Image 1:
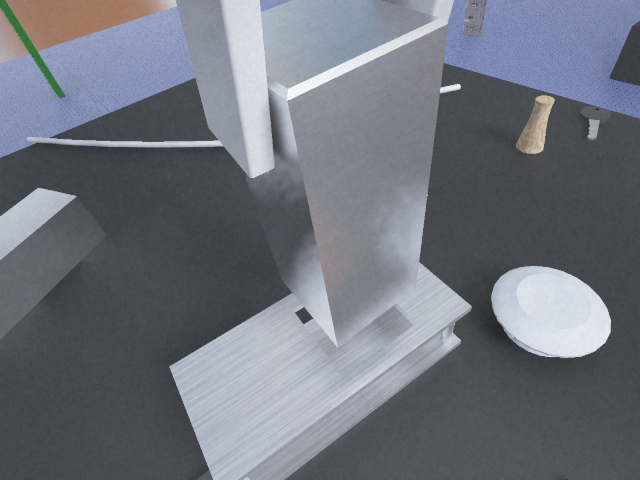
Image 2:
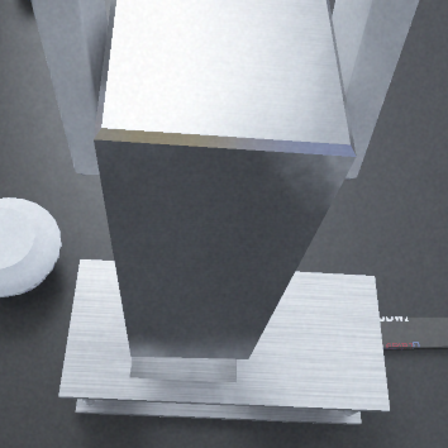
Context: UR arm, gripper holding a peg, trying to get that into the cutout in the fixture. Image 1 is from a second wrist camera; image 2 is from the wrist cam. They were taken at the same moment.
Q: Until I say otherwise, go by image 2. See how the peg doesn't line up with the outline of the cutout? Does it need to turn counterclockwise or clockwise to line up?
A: clockwise
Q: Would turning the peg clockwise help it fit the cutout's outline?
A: Yes.
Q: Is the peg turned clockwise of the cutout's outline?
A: No.
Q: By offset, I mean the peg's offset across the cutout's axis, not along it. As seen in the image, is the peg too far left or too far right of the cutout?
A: Too far right
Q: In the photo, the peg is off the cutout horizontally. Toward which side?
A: The right side
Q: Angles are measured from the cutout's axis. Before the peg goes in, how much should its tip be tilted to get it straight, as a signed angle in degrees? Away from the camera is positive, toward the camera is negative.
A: +2.1°
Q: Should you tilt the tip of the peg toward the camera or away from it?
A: away
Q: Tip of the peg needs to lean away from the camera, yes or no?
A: Yes
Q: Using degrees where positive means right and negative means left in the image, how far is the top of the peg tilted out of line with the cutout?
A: 1.9°
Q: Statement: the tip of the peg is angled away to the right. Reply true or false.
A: false
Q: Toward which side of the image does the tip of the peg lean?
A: Left
